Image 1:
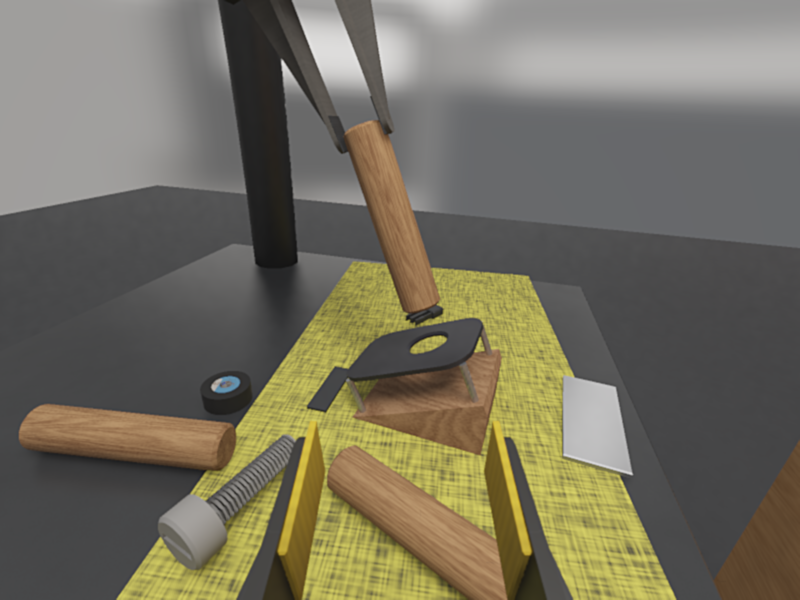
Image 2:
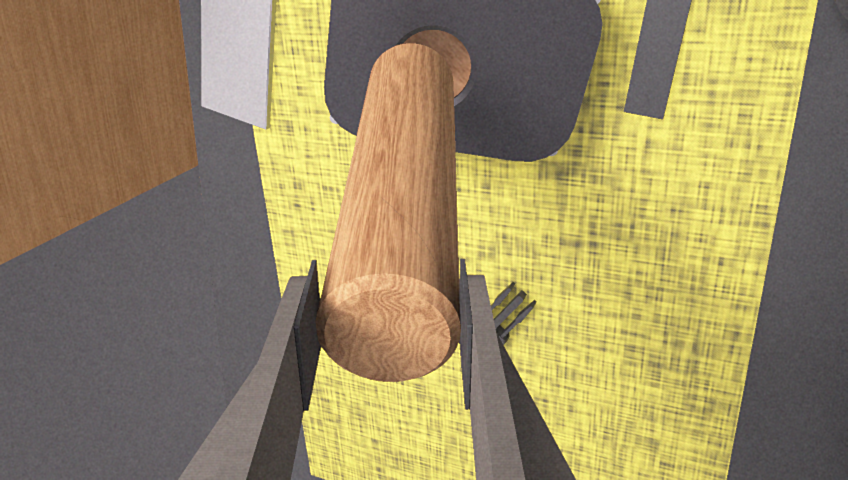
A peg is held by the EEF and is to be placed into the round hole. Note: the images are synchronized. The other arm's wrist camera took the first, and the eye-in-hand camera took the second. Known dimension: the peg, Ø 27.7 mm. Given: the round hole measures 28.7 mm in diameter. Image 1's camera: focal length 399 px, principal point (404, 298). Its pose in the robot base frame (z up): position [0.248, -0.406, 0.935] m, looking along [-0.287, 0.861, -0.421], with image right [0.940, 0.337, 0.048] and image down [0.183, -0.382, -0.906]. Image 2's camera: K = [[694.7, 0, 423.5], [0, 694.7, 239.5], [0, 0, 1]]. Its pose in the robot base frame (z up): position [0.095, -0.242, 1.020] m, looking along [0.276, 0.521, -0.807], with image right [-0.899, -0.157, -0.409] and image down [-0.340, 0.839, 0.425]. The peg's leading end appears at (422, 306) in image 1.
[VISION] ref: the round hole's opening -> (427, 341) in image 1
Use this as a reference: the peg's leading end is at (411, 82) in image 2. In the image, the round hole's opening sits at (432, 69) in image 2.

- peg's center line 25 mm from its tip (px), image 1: (411, 273)
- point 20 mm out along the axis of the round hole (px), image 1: (418, 317)
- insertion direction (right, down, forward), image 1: [0.34, 0.90, 0.27]
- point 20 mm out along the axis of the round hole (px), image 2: (432, 88)
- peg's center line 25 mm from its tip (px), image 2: (408, 114)
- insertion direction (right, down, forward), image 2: [0.01, -0.53, 0.85]
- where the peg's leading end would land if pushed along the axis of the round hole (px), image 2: (413, 55)
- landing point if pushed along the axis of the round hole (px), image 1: (435, 342)
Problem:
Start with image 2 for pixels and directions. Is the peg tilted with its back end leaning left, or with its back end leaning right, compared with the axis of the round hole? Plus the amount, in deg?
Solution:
left, 0.7°
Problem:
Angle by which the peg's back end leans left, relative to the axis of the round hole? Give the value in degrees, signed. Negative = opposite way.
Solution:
+0.7
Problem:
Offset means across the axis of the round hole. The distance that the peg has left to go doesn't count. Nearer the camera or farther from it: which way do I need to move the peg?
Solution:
Farther from it.
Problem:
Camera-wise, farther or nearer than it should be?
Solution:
Nearer
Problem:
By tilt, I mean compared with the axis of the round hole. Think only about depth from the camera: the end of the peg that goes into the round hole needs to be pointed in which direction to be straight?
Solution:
Away from the camera
